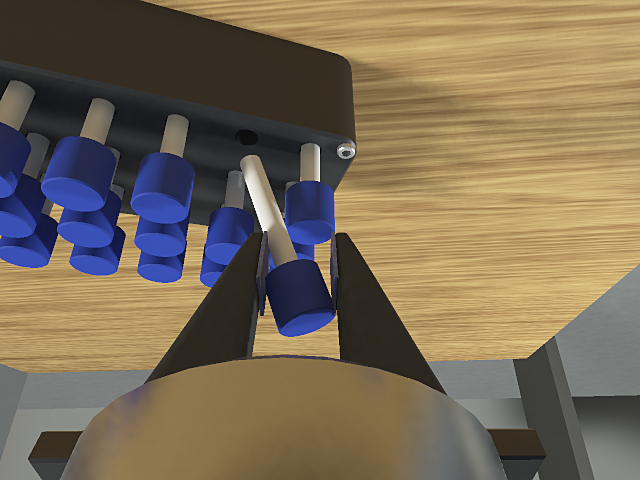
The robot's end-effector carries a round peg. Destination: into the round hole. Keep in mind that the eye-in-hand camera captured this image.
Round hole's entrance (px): (246, 137)
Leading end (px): (250, 162)
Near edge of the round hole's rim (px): (247, 129)
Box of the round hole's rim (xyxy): [234, 129, 258, 145]
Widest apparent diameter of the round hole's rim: 23 px
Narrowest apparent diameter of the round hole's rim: 16 px
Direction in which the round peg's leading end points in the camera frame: [-0.34, -0.81, 0.49]
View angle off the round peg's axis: 48.4°
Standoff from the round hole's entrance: 12.9 mm
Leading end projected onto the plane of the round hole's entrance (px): (252, 134)
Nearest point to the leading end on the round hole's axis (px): (243, 165)

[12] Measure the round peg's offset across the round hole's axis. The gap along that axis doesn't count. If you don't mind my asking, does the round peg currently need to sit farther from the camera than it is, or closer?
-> farther

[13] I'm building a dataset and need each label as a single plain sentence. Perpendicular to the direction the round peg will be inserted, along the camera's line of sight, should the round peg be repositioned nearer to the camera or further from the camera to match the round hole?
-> It should be repositioned further from the camera.

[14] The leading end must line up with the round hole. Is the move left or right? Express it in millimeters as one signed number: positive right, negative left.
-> -2.1

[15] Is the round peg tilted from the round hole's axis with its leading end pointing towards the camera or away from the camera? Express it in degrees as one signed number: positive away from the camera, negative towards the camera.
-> 5.3

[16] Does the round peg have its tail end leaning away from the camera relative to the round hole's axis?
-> No
